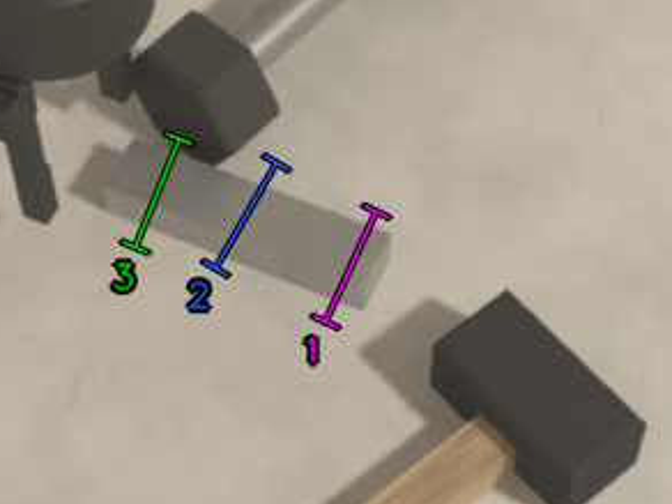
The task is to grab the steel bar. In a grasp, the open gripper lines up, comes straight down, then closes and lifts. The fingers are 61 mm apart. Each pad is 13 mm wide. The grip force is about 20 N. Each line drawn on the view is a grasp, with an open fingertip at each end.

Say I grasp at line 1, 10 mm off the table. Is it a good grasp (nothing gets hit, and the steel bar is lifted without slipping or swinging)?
No
